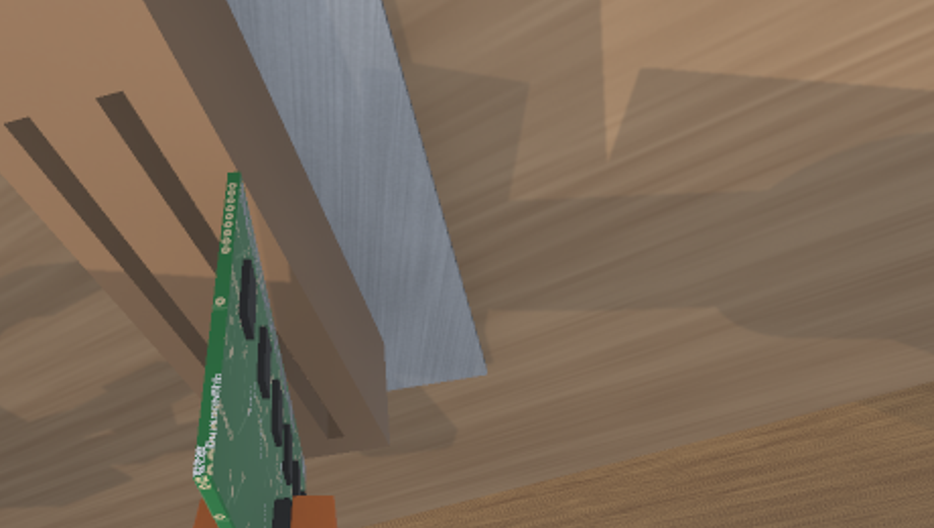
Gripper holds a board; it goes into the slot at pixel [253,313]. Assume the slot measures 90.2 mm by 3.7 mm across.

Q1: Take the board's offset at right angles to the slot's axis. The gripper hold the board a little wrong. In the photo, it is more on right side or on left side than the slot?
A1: Right side
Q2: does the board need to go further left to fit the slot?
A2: yes
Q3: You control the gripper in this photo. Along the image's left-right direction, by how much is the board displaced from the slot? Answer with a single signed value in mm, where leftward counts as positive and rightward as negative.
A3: -5 mm
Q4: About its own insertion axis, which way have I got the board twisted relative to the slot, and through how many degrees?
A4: Clockwise, through 14 degrees.
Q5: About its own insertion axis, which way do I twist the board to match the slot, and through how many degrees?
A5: Counterclockwise, through 14 degrees.
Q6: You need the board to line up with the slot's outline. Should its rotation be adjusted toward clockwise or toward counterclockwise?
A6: It should be adjusted toward counterclockwise.
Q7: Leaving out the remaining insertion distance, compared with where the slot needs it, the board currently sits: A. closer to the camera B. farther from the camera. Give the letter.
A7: B
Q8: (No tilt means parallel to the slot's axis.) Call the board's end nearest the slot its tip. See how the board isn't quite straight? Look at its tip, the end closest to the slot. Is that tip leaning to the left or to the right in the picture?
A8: Left
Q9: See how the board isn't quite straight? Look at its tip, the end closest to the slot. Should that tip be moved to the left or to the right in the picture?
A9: Right
